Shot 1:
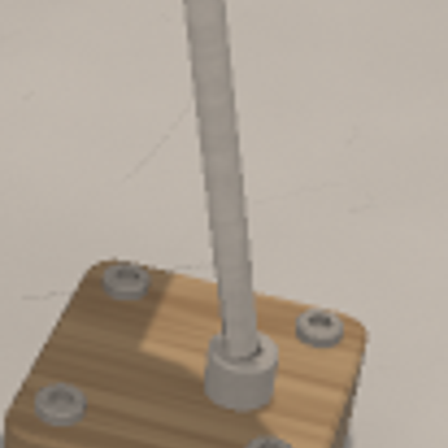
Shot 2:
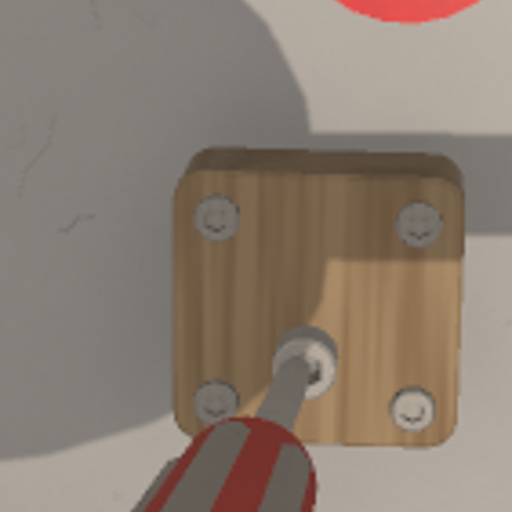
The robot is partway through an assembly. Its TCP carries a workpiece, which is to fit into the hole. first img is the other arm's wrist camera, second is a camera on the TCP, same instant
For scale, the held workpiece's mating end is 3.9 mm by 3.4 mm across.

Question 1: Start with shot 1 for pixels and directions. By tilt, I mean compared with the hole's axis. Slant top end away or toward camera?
toward
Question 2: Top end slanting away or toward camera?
away
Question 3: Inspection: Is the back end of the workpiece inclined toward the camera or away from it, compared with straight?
The back end is inclined 2° away from the camera.
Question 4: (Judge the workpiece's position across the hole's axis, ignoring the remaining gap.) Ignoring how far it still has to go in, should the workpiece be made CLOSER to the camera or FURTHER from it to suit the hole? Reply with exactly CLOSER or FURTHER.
FURTHER
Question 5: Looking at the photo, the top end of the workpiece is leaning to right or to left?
left
